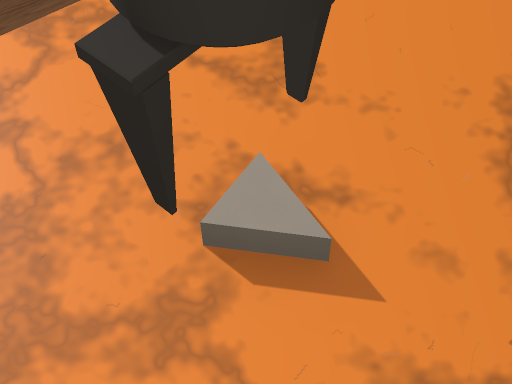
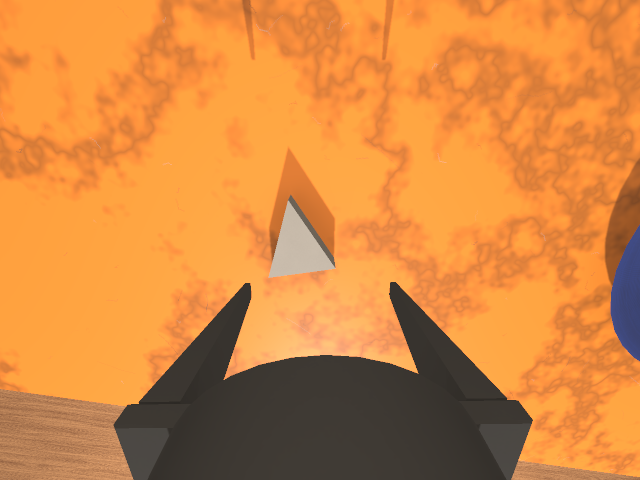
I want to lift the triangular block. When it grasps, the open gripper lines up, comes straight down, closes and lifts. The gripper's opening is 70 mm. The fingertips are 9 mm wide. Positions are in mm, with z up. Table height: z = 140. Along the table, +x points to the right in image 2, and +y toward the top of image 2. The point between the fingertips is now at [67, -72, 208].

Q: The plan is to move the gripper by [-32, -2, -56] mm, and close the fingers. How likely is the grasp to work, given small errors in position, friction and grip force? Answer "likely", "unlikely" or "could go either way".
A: unlikely
